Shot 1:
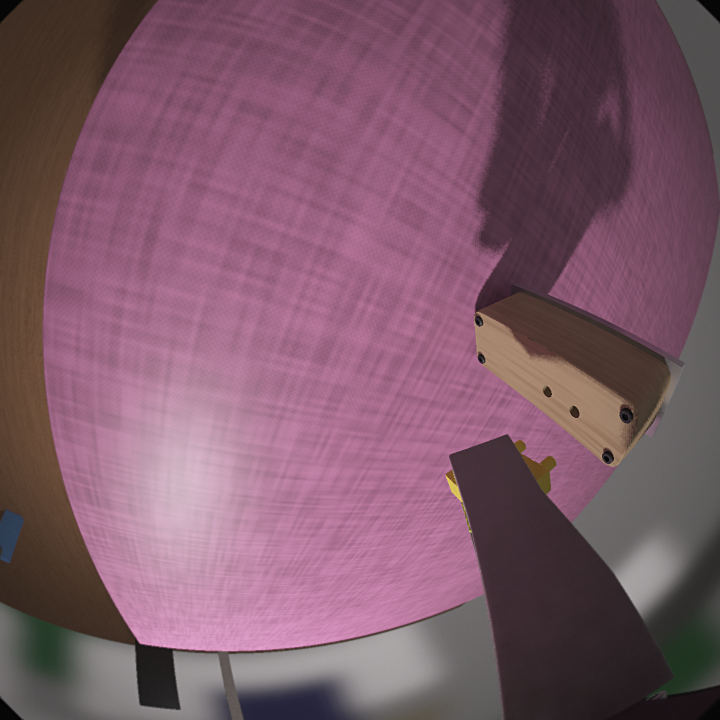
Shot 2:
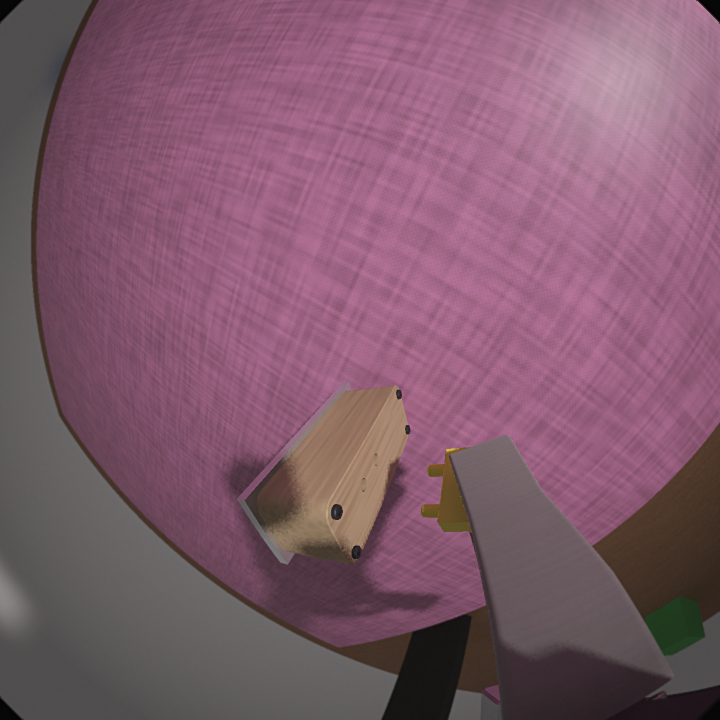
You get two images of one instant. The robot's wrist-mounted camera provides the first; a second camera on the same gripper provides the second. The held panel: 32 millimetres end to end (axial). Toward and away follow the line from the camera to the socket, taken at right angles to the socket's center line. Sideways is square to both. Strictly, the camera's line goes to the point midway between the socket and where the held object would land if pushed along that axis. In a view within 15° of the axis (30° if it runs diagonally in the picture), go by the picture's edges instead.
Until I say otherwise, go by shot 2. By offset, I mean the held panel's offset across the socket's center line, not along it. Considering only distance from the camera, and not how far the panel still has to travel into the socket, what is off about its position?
It is too close to the camera
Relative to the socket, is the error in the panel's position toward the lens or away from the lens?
Toward the lens
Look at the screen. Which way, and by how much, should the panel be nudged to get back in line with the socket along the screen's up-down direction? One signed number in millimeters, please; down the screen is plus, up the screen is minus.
-7.3 mm
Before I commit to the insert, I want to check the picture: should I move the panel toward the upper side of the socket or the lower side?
Move it toward the upper side in the picture.
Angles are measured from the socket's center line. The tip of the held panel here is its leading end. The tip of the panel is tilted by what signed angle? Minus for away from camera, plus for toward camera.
-3°
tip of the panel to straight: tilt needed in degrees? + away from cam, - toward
-3°
